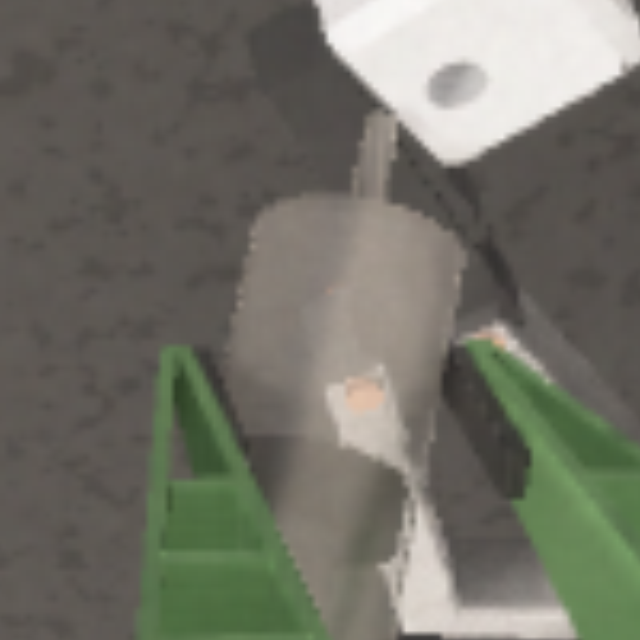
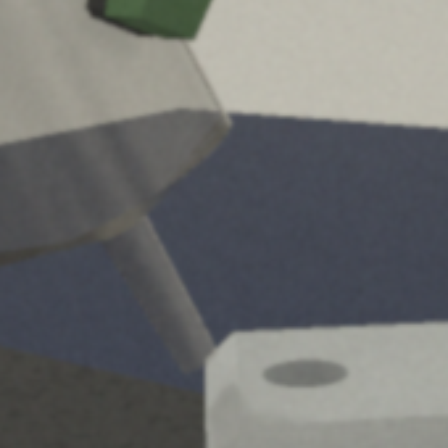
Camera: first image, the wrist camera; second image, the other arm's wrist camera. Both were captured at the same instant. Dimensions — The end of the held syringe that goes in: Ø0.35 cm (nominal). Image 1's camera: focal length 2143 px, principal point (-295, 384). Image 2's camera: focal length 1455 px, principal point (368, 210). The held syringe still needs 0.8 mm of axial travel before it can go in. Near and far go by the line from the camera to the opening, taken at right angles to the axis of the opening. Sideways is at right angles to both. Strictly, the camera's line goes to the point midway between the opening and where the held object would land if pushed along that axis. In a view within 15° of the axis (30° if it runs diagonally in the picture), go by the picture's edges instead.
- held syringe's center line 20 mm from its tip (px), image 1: (347, 296)
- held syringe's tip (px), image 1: (383, 119)
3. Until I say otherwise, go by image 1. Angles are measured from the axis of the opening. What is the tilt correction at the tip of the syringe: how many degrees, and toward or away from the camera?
12.0° away from the camera
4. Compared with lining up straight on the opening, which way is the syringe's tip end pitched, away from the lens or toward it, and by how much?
Toward the lens, 12.0°
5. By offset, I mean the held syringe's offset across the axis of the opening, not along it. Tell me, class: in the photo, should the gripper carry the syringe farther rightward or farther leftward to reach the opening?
It should carry it farther rightward.
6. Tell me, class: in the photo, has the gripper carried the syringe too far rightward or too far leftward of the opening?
It has carried it too far leftward.
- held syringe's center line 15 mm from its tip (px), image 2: (95, 180)
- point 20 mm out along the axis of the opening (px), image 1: (503, 227)
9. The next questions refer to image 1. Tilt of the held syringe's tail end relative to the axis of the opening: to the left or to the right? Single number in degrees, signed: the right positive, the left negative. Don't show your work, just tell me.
-23.3
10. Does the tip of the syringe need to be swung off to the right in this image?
No.
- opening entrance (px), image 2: (305, 373)
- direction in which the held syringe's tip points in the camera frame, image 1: [0.28, -0.90, 0.33]
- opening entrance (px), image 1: (456, 85)
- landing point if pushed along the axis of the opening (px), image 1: (381, 114)
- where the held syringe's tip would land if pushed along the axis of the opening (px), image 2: (200, 371)
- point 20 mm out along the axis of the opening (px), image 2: (298, 91)
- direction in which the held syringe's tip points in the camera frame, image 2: [0.44, 0.85, 0.30]
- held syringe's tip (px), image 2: (199, 360)
